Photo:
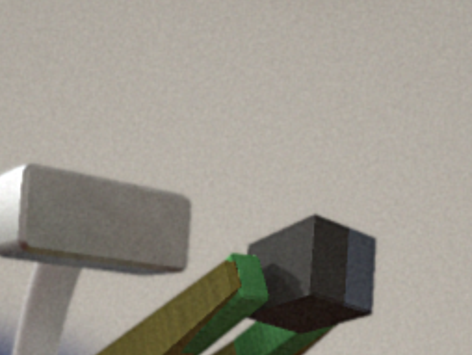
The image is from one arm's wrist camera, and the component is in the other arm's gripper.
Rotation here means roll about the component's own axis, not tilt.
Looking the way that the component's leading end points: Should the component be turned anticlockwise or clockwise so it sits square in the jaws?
Clockwise

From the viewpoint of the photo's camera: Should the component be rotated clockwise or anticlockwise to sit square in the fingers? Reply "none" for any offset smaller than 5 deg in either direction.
Anticlockwise

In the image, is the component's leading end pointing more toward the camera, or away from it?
Toward

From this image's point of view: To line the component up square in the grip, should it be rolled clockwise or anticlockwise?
Anticlockwise
